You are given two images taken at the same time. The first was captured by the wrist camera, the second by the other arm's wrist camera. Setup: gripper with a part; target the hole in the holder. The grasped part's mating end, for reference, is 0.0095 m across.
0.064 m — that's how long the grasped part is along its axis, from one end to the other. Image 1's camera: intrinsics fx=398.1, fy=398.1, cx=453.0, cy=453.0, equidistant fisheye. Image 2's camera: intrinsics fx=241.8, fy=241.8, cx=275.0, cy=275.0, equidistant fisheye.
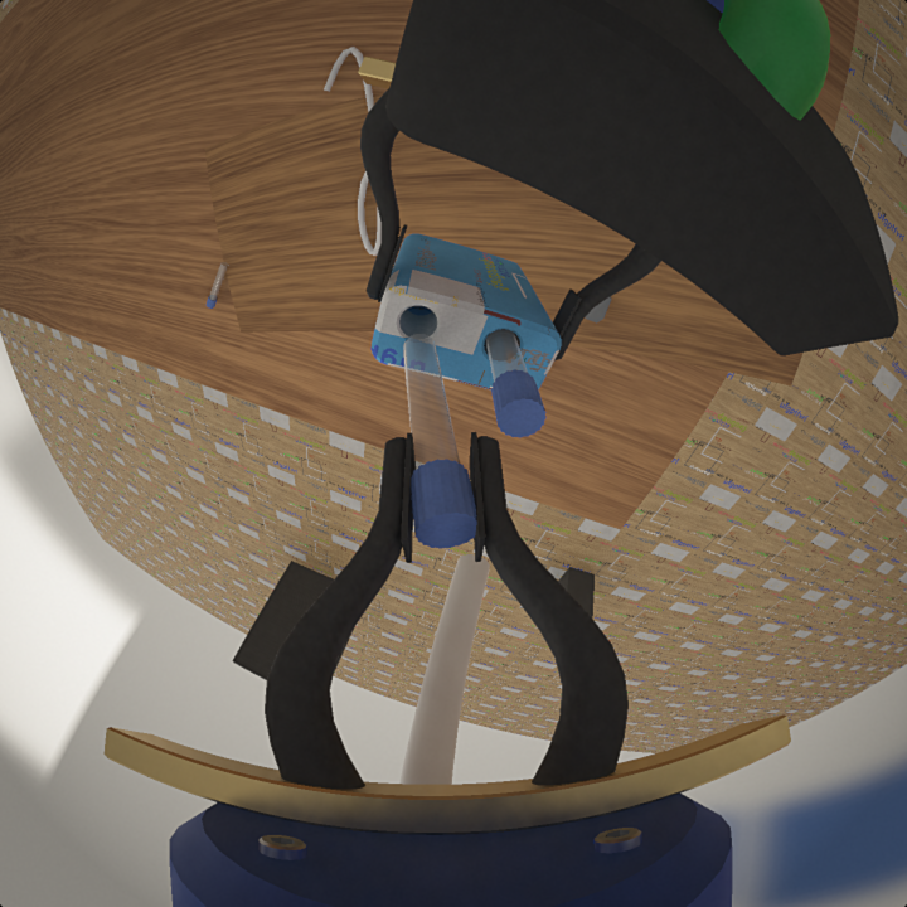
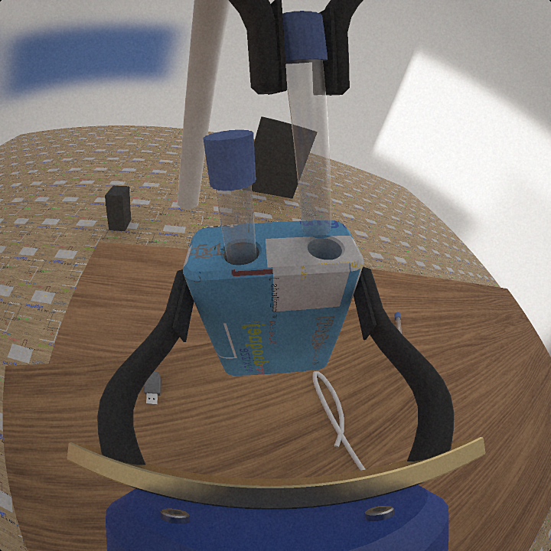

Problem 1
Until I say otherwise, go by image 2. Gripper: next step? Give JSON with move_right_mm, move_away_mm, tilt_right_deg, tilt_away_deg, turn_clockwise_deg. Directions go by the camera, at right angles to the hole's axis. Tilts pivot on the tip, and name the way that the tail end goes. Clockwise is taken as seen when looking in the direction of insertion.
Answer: {"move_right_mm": 3.5, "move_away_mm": -4.9, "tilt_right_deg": 7, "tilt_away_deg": 2, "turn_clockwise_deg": 0}
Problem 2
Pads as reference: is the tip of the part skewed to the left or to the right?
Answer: right
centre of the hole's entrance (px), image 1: (418, 323)
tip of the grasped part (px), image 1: (419, 346)
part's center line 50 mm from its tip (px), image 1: (438, 474)
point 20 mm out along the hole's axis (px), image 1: (414, 357)
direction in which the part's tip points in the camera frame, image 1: [-0.14, -0.72, 0.68]
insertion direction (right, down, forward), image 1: [-0.03, -0.69, 0.72]
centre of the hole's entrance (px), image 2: (325, 246)
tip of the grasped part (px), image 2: (316, 229)
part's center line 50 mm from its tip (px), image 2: (303, 65)
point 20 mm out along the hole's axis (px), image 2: (333, 188)
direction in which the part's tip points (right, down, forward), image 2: [0.13, 0.70, 0.70]
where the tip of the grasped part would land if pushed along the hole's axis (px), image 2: (315, 236)
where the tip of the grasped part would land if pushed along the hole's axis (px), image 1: (419, 341)
